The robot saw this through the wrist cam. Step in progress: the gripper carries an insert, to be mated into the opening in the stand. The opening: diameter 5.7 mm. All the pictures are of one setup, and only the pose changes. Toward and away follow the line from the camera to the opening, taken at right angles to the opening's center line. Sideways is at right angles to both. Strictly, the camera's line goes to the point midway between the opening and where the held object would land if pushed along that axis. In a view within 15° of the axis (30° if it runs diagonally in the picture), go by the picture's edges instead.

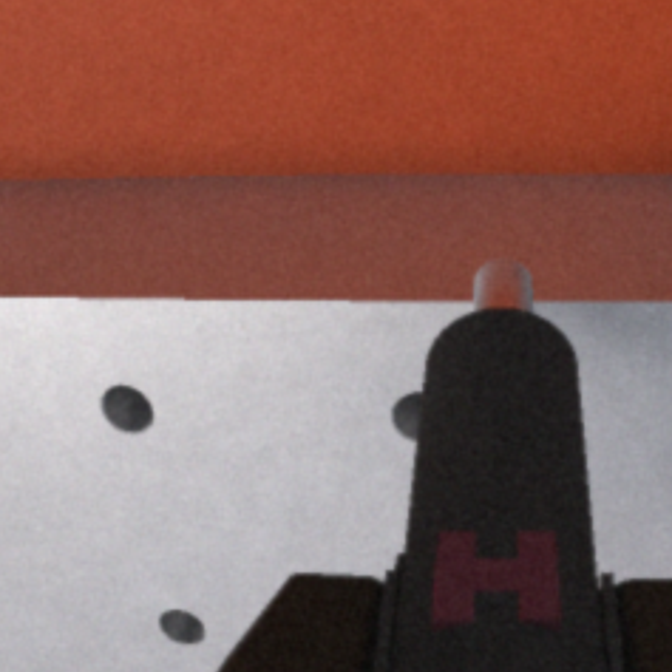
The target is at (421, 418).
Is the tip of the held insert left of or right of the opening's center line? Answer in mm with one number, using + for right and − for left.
6.1
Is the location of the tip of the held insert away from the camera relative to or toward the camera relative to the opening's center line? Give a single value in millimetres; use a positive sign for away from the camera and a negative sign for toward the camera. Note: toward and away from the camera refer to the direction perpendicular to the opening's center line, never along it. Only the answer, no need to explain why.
-16.4
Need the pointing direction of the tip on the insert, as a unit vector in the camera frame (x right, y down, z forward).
[-0.04, -0.48, 0.87]

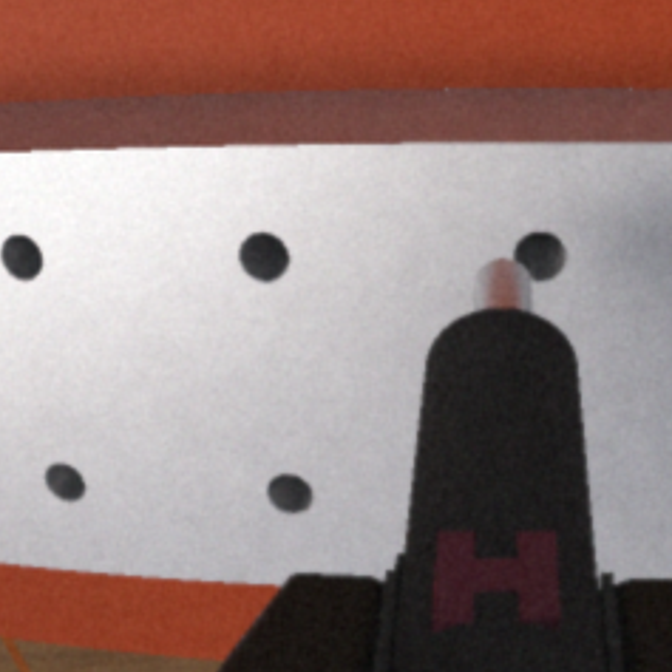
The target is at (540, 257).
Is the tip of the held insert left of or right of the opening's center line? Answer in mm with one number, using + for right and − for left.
-3.7
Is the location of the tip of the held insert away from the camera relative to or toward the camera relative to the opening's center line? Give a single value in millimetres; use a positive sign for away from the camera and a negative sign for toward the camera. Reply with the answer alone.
-4.2
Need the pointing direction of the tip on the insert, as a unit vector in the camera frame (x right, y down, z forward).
[-0.04, -0.48, 0.87]

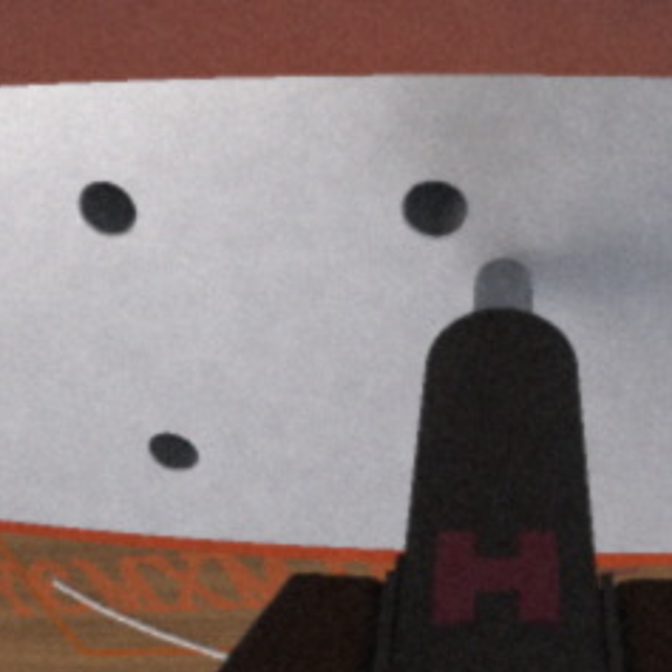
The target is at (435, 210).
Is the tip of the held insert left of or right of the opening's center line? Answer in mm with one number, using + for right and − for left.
6.9
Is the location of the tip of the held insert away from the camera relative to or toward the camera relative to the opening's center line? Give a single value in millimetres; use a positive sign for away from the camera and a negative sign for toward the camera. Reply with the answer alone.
6.6
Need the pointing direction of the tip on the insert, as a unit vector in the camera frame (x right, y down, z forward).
[-0.04, -0.48, 0.87]

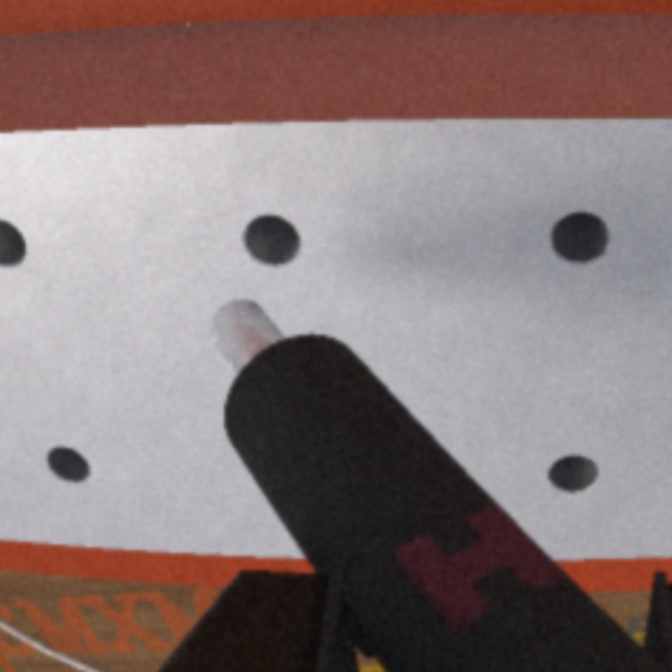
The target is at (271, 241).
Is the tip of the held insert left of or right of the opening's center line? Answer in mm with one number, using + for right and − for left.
0.0
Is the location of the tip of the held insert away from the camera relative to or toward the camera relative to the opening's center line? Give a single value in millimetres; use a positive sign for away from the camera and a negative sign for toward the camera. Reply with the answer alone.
-0.1
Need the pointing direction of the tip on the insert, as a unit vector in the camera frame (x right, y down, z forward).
[-0.58, -0.39, 0.72]

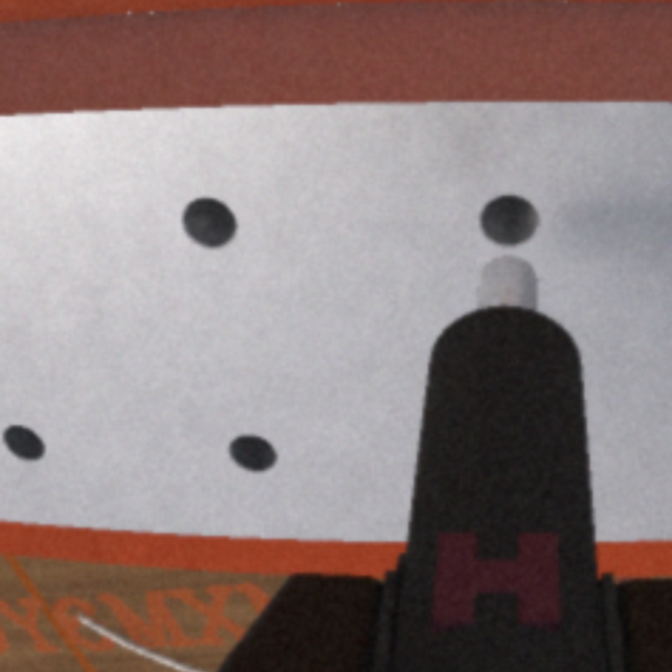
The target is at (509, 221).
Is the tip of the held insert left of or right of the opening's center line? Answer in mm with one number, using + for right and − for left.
0.0
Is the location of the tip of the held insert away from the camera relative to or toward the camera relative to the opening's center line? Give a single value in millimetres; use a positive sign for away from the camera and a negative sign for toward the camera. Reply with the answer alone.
-0.1
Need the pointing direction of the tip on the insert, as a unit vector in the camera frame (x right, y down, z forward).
[-0.03, -0.49, 0.87]

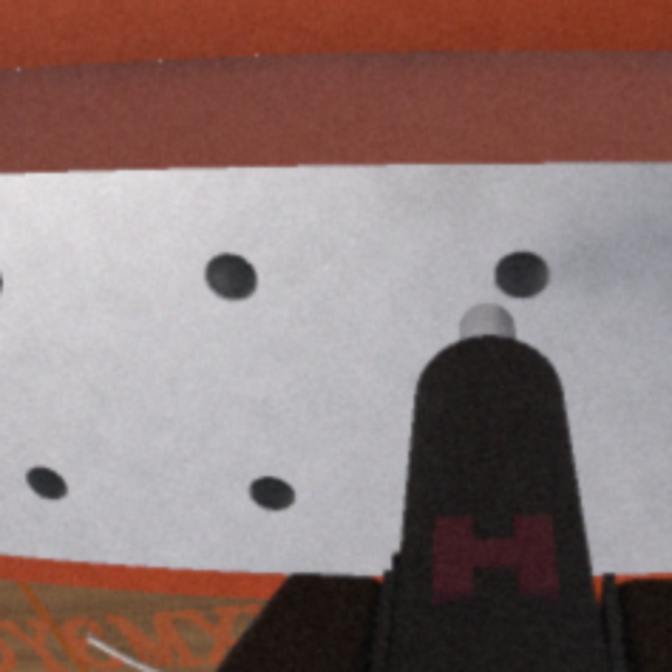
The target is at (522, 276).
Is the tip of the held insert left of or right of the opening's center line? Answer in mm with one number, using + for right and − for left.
-3.4
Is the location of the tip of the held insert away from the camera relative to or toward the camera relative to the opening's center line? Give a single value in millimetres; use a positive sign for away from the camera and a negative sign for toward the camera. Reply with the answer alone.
-1.4
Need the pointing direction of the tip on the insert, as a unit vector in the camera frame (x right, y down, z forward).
[-0.07, -0.36, 0.93]

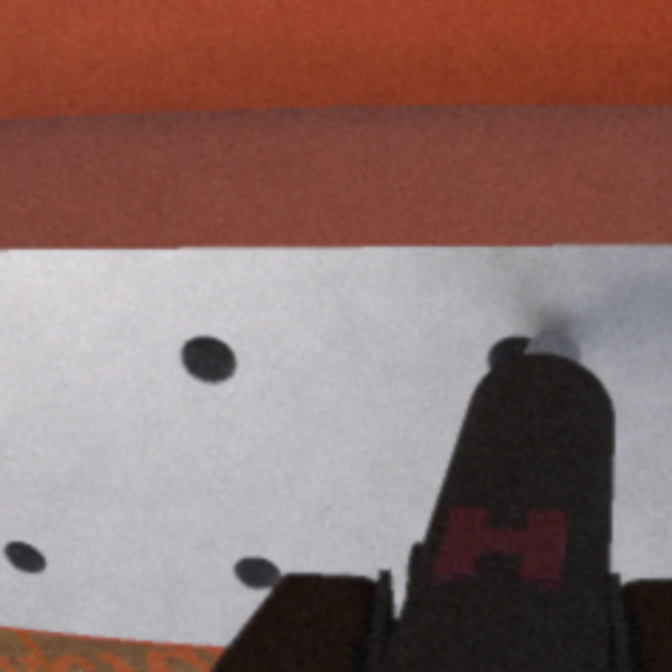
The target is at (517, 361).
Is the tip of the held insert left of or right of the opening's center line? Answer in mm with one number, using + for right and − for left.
3.5
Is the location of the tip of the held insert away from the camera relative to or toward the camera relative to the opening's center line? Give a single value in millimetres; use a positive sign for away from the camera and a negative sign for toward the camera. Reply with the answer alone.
-2.2
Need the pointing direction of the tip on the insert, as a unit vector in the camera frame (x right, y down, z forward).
[0.06, -0.29, 0.95]

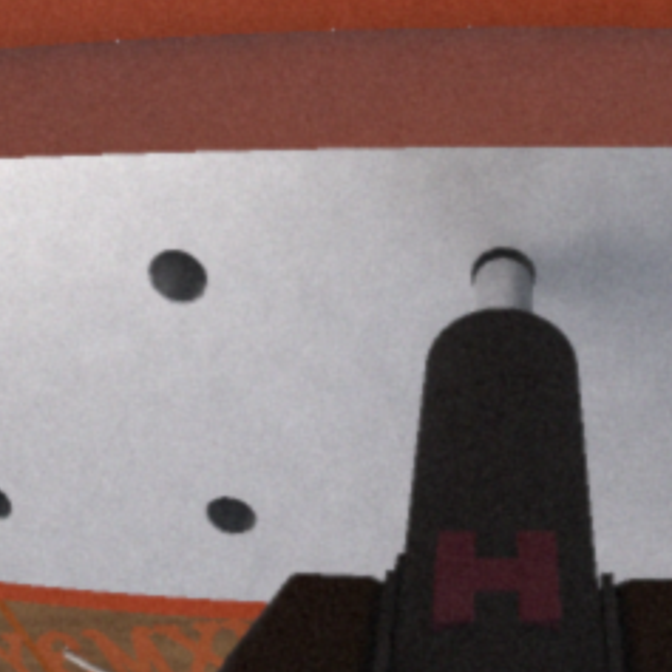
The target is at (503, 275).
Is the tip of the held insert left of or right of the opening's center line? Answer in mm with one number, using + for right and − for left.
0.0
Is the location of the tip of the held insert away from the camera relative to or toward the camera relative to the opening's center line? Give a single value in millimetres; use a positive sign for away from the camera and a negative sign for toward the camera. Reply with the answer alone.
0.0
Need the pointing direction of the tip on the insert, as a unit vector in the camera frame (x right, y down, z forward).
[-0.04, -0.48, 0.87]
